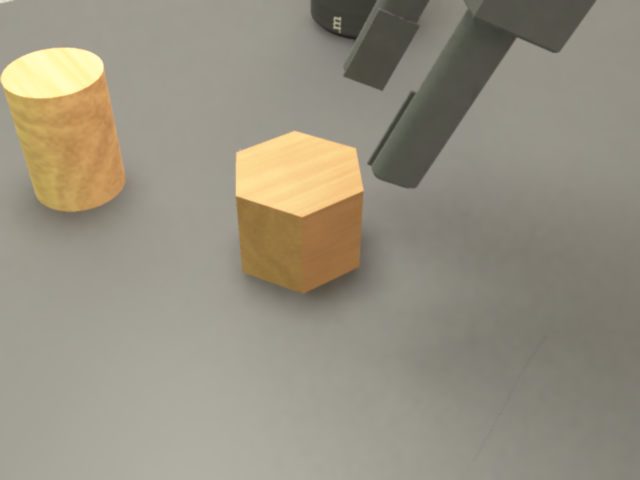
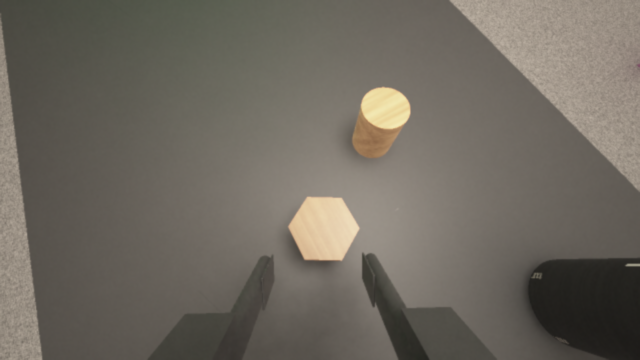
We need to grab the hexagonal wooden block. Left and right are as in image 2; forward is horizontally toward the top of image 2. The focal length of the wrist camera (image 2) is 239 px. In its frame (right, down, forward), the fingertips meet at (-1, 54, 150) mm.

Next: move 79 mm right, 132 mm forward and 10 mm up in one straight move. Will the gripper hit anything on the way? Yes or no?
No

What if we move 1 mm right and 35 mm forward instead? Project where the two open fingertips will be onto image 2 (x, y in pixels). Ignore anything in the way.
(279, 211) and (360, 210)

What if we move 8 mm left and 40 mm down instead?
(272, 266) and (342, 265)
